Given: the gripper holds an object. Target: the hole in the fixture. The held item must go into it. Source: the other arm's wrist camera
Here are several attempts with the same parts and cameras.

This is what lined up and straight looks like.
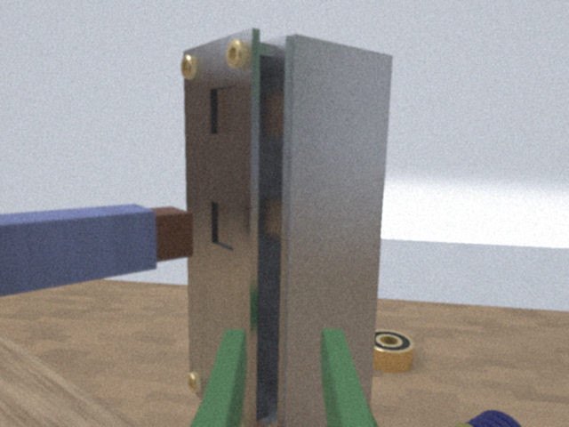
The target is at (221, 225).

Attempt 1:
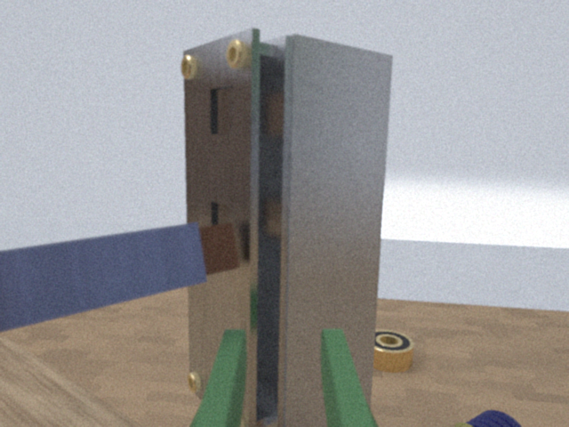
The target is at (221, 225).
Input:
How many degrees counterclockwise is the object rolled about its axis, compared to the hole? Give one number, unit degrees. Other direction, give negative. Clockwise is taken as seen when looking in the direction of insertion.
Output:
15
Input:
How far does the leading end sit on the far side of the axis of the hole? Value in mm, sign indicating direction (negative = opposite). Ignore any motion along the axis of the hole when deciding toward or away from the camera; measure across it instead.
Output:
-7.3
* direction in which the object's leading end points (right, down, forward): [0.78, -0.12, 0.62]

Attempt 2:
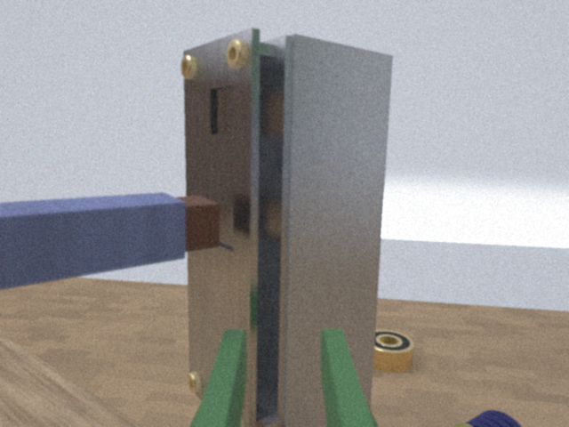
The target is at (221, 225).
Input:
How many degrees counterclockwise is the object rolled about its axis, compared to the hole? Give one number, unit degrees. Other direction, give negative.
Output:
-4
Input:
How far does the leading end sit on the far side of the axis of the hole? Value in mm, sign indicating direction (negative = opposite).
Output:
-3.2
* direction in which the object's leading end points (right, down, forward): [0.78, -0.09, 0.61]

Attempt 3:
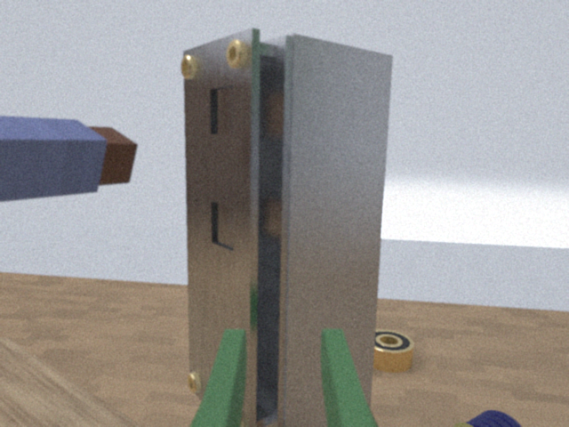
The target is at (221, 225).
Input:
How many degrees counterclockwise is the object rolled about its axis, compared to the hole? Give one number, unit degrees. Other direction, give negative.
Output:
-22
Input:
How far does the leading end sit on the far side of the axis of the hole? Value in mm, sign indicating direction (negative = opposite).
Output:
15.0
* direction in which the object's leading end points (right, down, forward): [0.56, -0.13, 0.82]

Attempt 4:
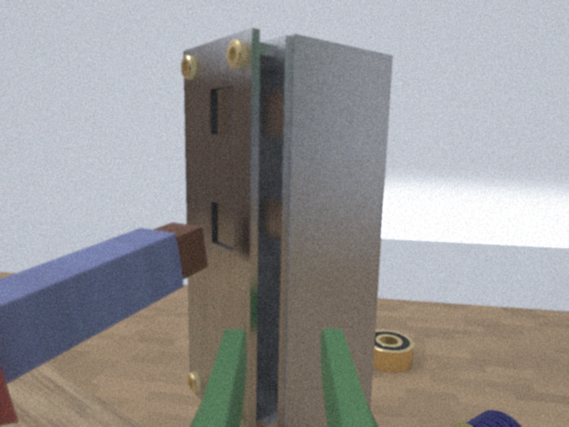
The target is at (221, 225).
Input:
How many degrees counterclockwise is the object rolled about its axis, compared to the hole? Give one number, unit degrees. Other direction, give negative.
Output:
0
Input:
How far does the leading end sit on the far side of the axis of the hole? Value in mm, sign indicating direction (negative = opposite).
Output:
3.6
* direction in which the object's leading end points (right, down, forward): [0.56, -0.28, 0.78]

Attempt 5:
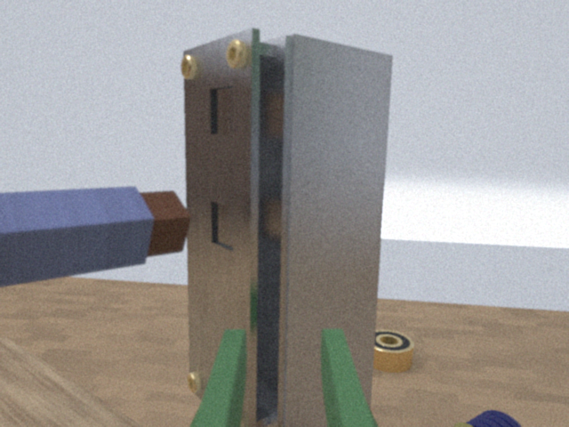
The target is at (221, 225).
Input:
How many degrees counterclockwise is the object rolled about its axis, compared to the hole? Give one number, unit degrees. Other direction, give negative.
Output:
-28
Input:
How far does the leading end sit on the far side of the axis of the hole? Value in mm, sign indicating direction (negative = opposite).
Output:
-0.7
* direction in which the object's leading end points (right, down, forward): [0.79, -0.09, 0.60]

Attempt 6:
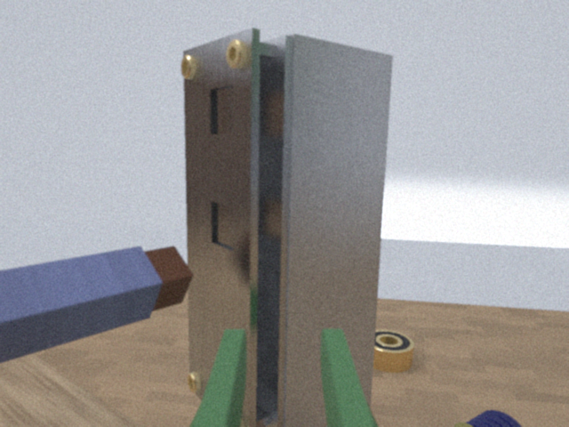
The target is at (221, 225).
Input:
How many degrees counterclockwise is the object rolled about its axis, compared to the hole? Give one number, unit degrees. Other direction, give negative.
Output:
-33
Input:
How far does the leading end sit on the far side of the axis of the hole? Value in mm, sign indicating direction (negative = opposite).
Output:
9.4
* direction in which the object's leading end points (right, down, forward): [0.72, -0.11, 0.69]
